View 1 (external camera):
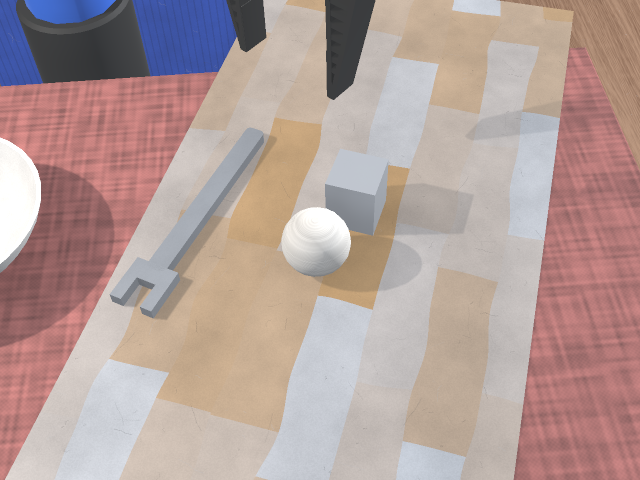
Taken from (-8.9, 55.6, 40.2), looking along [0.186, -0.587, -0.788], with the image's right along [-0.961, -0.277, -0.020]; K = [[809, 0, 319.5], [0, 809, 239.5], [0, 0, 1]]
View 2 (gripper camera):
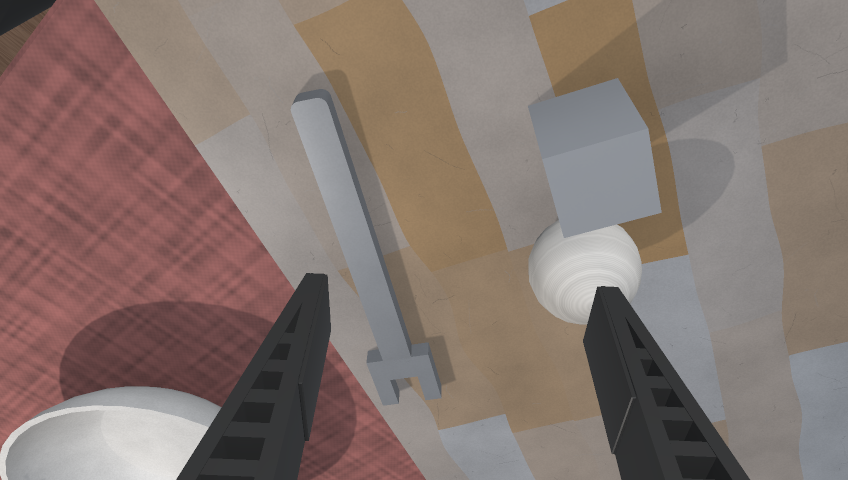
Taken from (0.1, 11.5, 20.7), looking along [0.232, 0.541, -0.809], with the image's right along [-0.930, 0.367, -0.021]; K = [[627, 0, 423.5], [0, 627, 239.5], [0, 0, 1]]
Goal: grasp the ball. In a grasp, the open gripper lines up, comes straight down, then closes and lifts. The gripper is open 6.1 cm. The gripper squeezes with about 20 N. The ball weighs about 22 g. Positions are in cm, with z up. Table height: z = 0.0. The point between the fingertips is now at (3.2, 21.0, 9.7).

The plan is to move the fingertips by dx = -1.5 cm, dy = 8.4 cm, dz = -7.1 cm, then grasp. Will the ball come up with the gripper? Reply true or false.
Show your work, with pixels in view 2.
Open fingertips: (484, 322) and (639, 328)
Their height above the table: 2.6 cm
Way in: clear.
The fingers overlap it by 0.8 cm from their tips.
They only catch its edge, so the first finger pushes it aside.
Answer: false

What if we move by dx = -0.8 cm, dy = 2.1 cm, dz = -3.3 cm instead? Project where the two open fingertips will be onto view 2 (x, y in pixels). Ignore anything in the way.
(400, 270) and (609, 279)

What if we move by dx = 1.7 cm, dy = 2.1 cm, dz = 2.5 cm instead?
(288, 459) and (558, 470)
